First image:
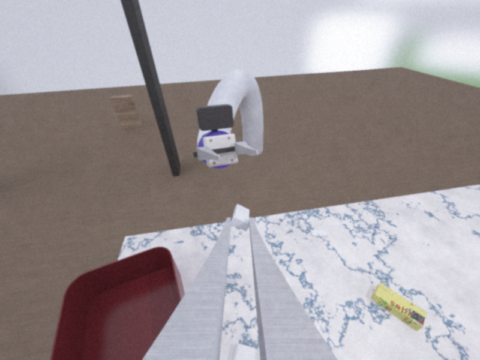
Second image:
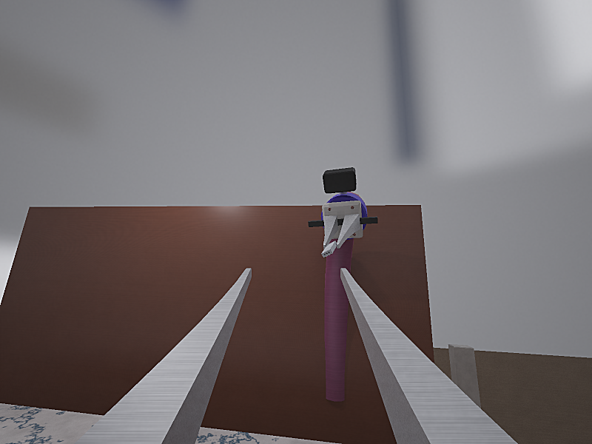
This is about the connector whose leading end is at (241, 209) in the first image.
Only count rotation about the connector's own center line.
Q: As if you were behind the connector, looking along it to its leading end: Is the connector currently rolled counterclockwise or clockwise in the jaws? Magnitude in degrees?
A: clockwise, 26 degrees
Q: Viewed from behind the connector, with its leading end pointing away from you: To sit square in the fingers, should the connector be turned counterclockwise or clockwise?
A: counterclockwise
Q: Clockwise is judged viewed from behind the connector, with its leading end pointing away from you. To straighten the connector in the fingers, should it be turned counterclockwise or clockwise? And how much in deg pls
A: counterclockwise, 26 degrees
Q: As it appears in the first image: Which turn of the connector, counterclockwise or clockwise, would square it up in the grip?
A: counterclockwise
